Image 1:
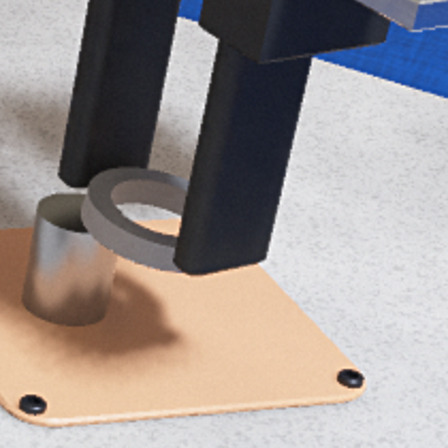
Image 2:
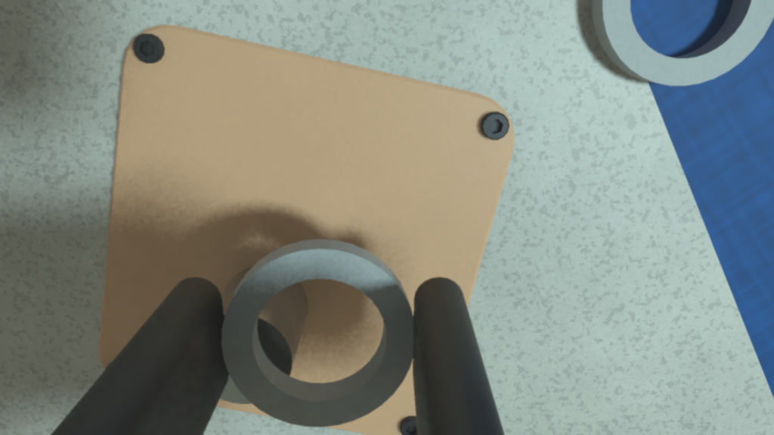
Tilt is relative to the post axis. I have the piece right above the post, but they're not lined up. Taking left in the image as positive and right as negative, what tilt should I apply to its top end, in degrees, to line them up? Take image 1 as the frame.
6.2°
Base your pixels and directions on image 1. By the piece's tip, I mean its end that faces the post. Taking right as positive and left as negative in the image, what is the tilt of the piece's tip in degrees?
-6.2°
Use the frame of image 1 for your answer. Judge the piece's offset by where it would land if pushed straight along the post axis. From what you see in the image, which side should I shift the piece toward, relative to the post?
The left
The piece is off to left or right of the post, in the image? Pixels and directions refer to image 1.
Right
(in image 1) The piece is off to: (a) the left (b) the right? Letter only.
b
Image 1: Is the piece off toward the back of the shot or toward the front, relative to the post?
Toward the front
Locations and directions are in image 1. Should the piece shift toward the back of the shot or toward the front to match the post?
Toward the back
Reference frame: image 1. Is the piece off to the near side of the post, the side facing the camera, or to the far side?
near
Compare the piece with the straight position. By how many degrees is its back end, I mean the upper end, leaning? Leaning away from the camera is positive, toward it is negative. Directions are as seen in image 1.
-1.6°
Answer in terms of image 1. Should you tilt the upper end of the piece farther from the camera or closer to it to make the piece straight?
farther
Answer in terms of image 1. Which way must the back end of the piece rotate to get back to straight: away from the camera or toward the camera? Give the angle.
Away from the camera, 1.6°
